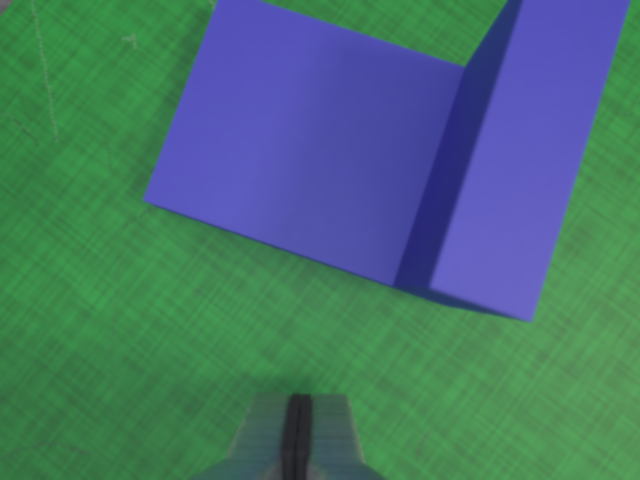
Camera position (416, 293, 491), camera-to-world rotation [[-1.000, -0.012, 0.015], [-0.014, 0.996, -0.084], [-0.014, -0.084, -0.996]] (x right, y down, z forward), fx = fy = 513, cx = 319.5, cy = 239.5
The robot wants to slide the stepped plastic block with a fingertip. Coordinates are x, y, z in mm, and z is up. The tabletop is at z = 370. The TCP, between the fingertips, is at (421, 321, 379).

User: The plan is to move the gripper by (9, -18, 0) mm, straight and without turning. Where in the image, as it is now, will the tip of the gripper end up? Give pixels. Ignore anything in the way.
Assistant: (262, 331)

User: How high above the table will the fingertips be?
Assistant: 9 mm

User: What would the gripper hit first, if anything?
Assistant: Nothing

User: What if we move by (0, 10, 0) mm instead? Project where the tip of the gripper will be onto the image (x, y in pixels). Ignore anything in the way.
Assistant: (300, 465)
